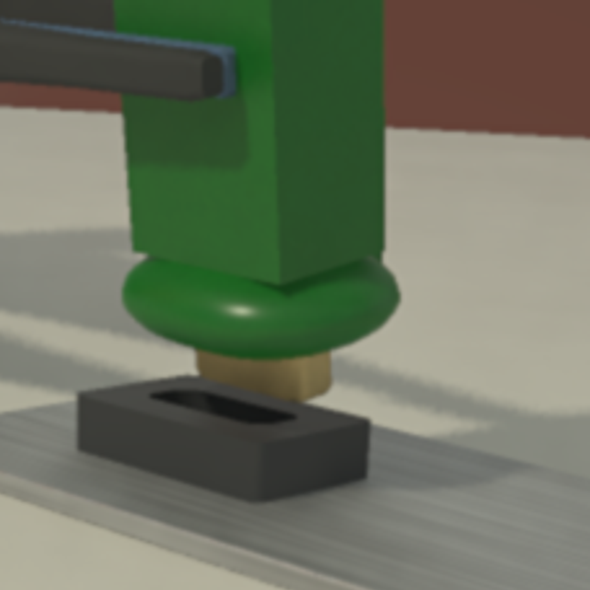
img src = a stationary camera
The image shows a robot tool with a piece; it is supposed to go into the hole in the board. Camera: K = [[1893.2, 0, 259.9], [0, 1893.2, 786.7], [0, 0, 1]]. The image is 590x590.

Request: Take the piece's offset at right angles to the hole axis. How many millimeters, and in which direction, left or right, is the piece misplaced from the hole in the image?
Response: 4.8 mm, right
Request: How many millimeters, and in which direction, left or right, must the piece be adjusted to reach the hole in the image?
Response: 4.8 mm, left
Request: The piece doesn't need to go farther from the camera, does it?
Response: Yes, it does.
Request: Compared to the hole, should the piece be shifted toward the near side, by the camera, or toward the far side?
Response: Toward the far side, 2.3 mm.
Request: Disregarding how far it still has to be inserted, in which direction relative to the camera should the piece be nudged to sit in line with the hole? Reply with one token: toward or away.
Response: away
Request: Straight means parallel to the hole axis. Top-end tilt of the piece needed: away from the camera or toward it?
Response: The top end needs tilting 6° away from the camera.
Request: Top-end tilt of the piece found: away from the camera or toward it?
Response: The top end is tilted 6° toward the camera.
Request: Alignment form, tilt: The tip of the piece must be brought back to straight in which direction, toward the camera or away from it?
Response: The tip must be brought back 6° toward the camera.
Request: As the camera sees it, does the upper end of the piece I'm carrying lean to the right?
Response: No
